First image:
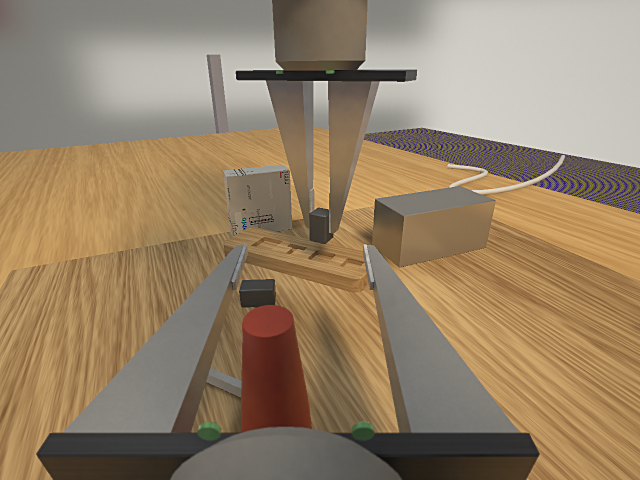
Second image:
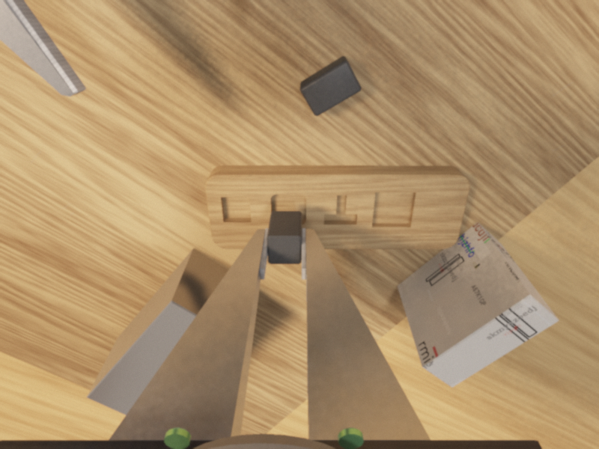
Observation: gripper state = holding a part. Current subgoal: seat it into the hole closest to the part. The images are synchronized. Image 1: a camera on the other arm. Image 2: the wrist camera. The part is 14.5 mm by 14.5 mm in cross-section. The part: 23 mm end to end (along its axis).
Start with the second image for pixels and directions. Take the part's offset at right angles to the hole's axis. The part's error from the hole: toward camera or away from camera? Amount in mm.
Toward camera, 1.2 mm.

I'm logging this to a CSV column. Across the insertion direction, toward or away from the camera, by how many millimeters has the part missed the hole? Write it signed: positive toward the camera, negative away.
1.2

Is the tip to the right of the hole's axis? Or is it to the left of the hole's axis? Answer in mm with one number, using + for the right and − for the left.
-0.5

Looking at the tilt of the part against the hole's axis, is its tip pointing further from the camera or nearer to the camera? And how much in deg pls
0°

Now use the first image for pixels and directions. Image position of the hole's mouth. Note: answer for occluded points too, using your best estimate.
(321, 256)

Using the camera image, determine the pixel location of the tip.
(321, 239)

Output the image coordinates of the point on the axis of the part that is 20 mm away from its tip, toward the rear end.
(321, 215)

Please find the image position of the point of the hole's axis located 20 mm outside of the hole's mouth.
(321, 233)

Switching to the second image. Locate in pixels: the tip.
(286, 223)

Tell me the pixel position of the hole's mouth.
(288, 210)

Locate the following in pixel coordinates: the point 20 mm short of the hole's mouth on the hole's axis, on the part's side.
(287, 230)

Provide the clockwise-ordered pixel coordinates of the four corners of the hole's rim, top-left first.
(270, 194), (306, 194), (306, 225), (271, 225)

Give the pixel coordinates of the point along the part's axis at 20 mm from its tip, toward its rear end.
(284, 247)

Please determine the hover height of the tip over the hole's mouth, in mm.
15.7 mm

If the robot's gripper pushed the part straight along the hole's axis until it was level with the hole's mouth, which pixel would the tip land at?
(287, 207)

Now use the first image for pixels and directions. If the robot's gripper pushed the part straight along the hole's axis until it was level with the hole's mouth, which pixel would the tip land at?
(321, 257)
